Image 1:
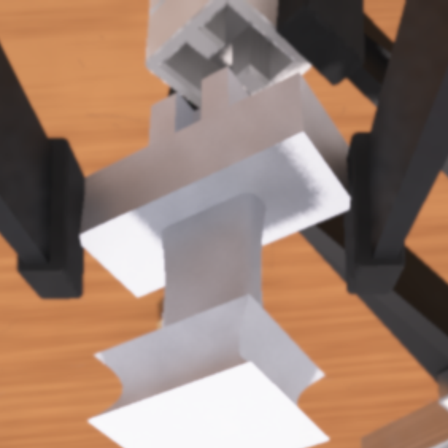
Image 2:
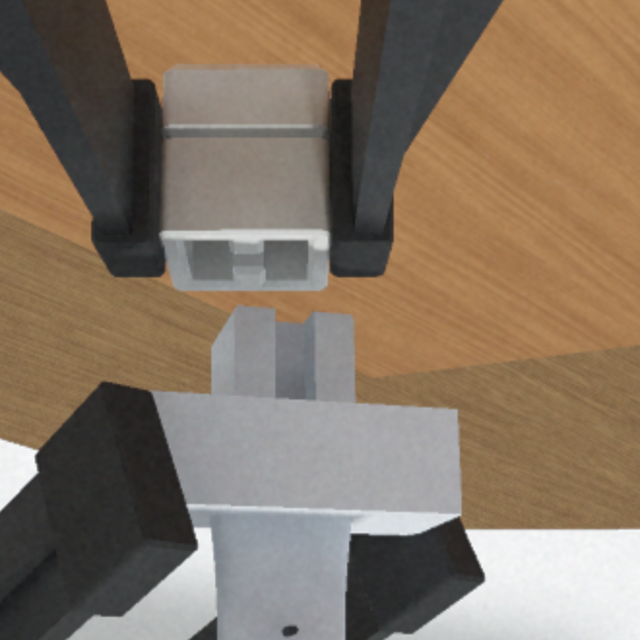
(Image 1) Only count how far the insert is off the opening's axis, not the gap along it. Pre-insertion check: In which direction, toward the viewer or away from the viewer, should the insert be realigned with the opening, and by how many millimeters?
Toward the viewer, 3.5 mm
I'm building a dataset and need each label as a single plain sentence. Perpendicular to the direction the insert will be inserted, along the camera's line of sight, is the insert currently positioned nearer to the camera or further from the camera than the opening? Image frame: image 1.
It is positioned further from the camera.
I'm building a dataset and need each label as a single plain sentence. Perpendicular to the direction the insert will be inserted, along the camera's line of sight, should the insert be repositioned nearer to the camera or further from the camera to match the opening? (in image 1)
It should be repositioned nearer to the camera.
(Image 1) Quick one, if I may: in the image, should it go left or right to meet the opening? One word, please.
right
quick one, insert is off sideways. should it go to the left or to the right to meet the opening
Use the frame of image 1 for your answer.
to the right
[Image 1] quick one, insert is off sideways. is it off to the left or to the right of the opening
to the left
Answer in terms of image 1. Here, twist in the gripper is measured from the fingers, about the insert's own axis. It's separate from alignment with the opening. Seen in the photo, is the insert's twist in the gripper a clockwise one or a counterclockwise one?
It's a counterclockwise twist.
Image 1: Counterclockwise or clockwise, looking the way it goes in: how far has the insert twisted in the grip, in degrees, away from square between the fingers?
counterclockwise, 29.9 degrees
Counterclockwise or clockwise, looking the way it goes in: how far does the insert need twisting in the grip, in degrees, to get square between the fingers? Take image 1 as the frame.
clockwise, 29.9 degrees
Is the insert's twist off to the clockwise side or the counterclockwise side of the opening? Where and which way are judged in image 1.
clockwise
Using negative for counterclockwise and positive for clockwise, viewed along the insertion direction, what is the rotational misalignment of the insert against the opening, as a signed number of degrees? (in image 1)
+14.5°
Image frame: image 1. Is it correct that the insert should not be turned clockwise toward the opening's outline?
Yes
